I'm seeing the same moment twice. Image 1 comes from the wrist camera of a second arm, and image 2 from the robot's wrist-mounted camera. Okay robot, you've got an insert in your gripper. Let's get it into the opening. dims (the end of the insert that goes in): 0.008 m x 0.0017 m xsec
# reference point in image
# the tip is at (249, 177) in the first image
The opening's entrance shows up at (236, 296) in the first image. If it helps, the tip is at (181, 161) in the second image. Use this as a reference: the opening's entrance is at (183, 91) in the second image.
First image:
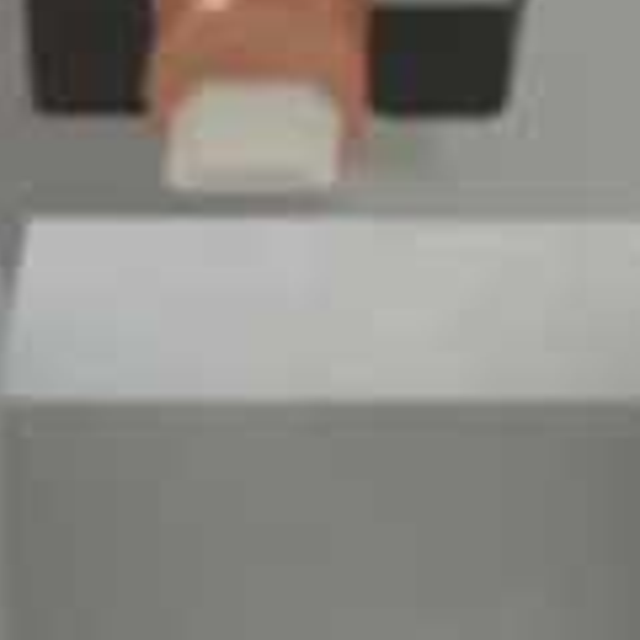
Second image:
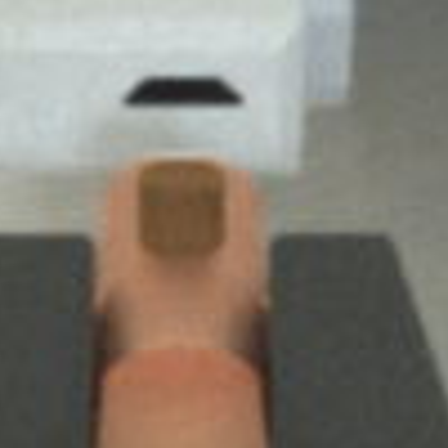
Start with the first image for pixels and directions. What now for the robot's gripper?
It's lined up and straight, so guide it straight in.
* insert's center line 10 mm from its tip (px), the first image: (257, 78)
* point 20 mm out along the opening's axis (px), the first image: (254, 85)
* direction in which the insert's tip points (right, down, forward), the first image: [-0.02, 0.51, -0.86]
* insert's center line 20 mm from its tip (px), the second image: (181, 325)
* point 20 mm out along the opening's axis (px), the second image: (183, 236)
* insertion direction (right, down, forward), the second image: [0.00, -0.35, 0.94]
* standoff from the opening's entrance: 10.5 mm
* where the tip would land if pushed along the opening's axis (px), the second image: (181, 89)
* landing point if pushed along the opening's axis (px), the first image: (239, 294)

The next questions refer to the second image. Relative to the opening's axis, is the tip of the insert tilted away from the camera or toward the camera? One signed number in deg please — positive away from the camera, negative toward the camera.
0
